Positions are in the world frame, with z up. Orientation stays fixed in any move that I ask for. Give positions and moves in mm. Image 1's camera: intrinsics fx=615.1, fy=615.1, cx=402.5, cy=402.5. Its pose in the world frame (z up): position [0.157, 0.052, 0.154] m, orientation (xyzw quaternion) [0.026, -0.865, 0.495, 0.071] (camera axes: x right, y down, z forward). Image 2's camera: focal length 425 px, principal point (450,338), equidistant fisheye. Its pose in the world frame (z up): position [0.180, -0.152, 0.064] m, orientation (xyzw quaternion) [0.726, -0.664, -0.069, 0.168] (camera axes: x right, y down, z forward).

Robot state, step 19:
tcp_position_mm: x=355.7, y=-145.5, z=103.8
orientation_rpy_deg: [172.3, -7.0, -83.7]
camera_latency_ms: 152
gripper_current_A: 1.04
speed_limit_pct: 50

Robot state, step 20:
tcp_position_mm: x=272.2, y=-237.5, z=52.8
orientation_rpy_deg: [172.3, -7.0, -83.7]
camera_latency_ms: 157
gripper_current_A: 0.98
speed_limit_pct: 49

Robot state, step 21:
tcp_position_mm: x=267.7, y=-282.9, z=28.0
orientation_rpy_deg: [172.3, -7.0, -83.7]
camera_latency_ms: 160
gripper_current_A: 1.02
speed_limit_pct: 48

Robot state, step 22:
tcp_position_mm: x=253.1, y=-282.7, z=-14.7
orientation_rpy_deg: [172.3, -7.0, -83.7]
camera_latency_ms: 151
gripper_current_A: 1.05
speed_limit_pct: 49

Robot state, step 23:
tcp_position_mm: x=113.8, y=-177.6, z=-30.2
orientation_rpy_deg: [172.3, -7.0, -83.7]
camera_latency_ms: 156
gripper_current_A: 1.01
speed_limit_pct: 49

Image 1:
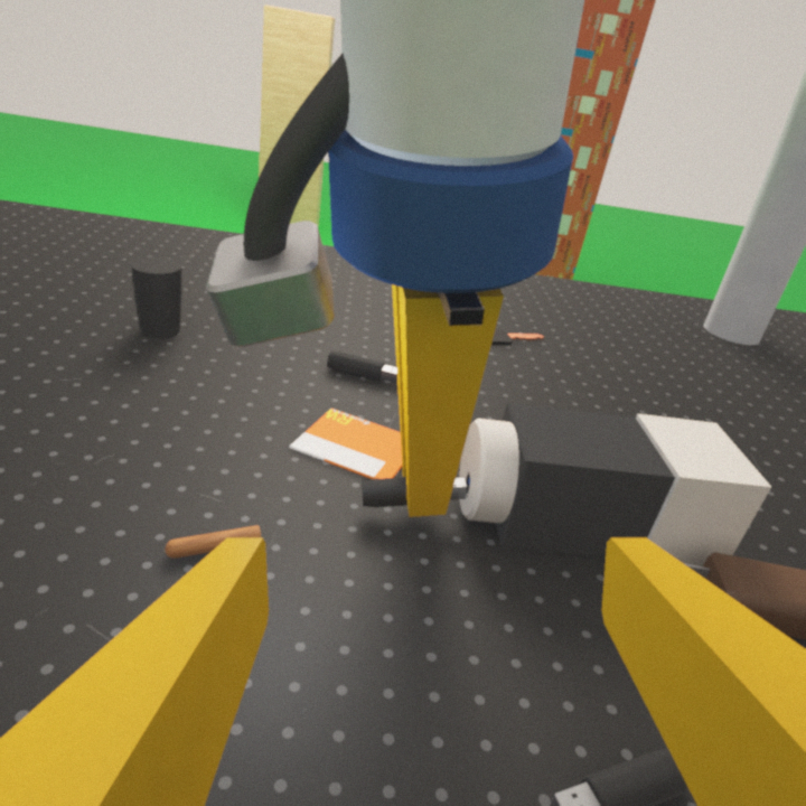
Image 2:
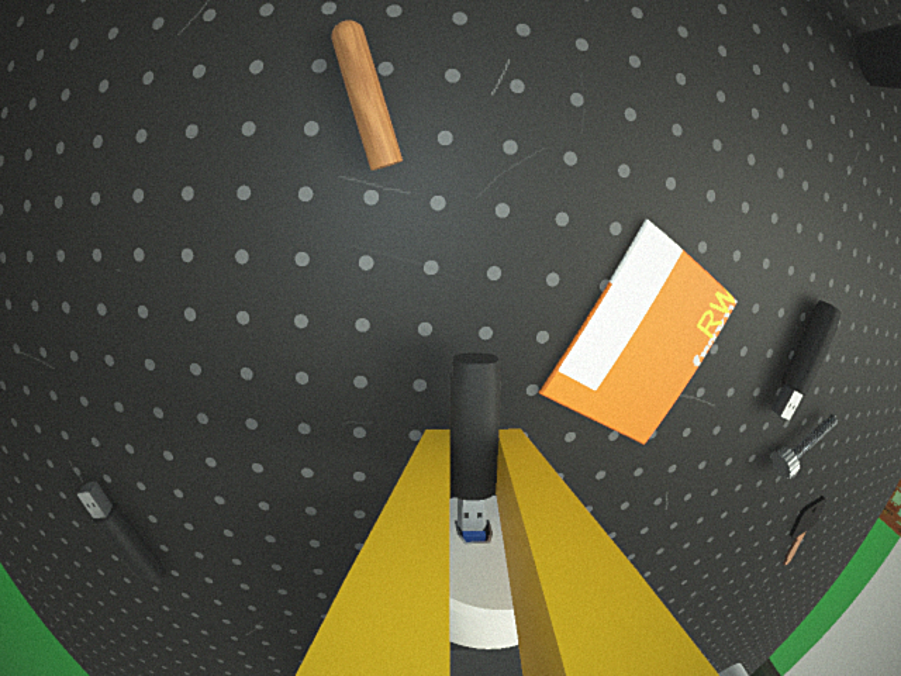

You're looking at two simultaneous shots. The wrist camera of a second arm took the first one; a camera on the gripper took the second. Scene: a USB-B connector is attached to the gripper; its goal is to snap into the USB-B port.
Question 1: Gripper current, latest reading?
1.01 A
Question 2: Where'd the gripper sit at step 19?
x=355.7, y=-145.5, z=103.8
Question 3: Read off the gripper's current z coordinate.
-30.2
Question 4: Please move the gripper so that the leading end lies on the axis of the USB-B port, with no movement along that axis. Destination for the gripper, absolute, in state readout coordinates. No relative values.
x=113.8, y=-178.1, z=-27.9
